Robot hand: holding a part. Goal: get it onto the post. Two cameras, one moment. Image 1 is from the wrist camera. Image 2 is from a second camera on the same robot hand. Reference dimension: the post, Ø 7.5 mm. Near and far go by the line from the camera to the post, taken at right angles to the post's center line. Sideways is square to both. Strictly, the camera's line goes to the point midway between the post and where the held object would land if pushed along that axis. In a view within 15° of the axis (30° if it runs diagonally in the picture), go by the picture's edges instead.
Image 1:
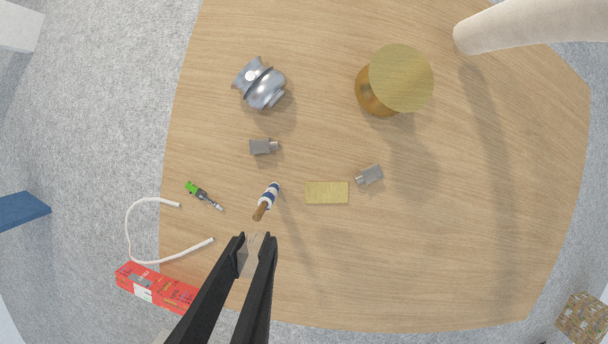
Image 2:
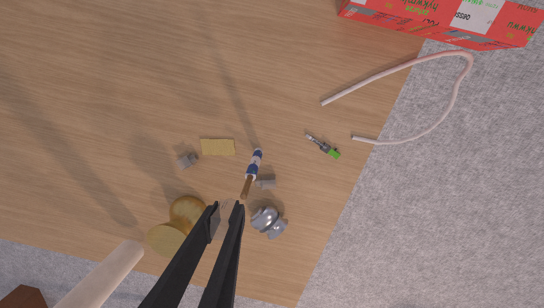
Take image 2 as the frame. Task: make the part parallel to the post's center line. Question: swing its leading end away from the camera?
no

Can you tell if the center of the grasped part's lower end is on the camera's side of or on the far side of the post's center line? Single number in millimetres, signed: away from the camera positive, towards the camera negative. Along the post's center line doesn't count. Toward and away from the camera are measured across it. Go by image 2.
-5.4

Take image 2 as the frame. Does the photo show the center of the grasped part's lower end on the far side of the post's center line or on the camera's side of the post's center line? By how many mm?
camera's side, 5.4 mm

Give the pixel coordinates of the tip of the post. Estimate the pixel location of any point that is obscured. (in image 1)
(256, 217)

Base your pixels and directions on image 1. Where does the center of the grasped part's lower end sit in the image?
(260, 238)

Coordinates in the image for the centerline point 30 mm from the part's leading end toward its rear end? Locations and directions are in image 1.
(250, 262)

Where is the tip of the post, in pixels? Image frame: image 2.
(243, 197)

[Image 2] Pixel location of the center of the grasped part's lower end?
(230, 204)

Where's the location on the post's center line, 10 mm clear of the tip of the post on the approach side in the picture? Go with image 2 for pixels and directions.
(241, 203)

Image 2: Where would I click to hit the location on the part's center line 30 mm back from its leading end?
(221, 225)

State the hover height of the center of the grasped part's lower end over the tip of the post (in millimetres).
22.0 mm

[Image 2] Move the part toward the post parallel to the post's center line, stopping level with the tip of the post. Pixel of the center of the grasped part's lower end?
(236, 190)

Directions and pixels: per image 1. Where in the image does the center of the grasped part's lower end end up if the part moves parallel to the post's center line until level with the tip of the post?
(264, 227)
